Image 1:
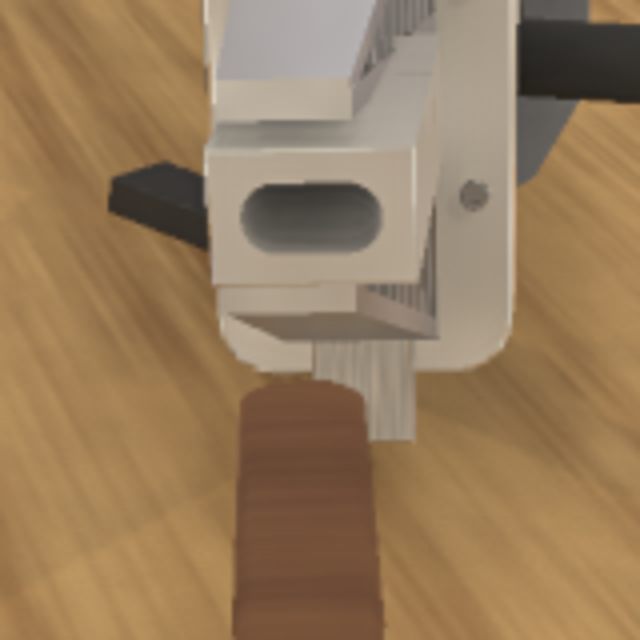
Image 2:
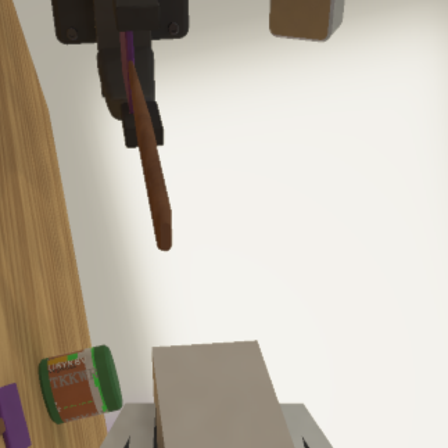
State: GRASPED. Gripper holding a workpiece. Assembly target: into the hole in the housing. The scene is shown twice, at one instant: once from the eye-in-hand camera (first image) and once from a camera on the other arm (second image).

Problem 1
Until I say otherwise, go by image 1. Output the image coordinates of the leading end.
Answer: [301, 391]
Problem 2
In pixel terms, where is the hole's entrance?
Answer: [311, 218]
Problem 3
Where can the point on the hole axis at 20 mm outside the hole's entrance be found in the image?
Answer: [293, 270]
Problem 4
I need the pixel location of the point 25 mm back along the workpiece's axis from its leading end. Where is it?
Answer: [304, 494]
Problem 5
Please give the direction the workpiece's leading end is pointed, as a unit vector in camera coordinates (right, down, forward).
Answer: [0.00, -0.53, 0.85]
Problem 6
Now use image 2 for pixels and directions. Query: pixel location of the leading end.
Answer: [165, 237]
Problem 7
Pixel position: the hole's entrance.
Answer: [203, 404]
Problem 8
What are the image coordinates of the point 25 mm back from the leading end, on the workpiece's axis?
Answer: [154, 183]
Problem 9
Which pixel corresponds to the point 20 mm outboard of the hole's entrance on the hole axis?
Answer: [189, 339]
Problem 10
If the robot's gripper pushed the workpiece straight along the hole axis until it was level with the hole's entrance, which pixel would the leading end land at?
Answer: [195, 383]
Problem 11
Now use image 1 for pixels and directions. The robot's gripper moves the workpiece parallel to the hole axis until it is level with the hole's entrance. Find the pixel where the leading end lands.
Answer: [349, 229]
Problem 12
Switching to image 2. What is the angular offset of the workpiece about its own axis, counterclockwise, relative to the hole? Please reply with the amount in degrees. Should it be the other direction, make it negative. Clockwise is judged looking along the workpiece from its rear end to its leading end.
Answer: -1
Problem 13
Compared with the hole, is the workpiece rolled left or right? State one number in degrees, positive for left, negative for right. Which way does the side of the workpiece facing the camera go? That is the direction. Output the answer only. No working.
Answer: +1
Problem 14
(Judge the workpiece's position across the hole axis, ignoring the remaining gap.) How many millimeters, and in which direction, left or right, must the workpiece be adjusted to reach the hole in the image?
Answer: 0.6 mm, right
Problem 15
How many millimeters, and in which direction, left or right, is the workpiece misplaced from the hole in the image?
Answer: 0.6 mm, left
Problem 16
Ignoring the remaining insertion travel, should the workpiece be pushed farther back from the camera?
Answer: Yes.
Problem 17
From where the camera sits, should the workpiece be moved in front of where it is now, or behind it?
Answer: behind
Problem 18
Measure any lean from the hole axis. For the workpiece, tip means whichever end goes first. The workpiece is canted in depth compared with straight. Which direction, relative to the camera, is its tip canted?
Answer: Away from the camera
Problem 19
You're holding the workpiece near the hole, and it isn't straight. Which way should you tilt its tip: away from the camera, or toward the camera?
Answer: toward
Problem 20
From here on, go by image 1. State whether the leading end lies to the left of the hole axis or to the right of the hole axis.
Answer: Right
